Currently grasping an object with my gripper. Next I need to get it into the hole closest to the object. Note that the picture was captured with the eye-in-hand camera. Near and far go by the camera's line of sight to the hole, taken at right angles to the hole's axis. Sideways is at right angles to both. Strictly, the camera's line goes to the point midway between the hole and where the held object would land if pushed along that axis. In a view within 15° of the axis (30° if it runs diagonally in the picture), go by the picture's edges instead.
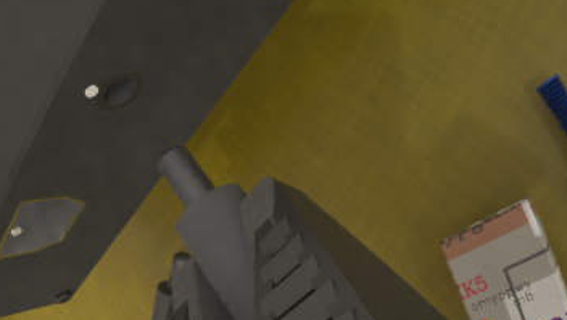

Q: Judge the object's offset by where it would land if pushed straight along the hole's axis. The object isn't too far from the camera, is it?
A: Yes, it is.
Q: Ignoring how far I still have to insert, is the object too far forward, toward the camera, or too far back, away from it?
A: It's too far back.
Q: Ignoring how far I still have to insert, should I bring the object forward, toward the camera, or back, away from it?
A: I should bring it forward.
